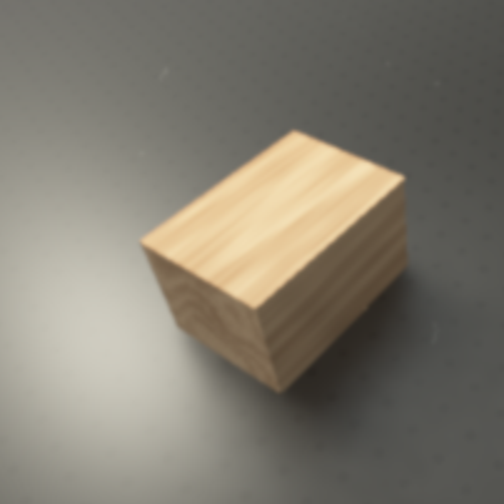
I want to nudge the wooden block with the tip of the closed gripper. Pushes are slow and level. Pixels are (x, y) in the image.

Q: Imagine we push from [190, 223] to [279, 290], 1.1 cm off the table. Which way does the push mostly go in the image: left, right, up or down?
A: right

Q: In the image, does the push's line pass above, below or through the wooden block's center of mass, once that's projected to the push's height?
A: Below it

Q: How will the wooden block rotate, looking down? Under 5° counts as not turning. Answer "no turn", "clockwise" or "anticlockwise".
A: anticlockwise
